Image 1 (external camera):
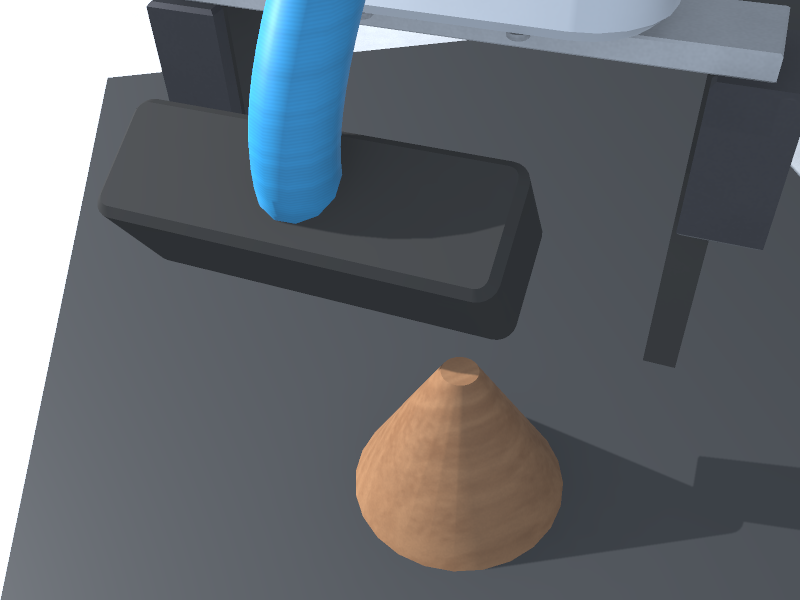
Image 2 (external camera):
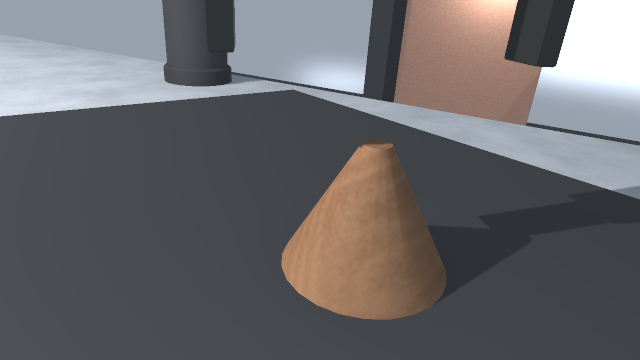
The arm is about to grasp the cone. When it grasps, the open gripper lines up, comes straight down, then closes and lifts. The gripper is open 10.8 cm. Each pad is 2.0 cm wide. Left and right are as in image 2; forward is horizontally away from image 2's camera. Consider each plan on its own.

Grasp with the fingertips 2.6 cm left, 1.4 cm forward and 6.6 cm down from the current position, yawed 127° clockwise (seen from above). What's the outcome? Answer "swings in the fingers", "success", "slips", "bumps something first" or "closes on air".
slips

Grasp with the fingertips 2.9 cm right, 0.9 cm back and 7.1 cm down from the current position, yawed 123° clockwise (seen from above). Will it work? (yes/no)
no

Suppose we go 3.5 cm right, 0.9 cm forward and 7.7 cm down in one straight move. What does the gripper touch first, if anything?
The cone

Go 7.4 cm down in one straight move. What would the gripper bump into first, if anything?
Nothing

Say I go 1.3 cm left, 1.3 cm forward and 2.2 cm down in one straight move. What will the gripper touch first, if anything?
Nothing

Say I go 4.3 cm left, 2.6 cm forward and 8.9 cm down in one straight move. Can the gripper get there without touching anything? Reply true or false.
false

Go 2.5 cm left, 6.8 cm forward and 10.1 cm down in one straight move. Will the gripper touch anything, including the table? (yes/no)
yes
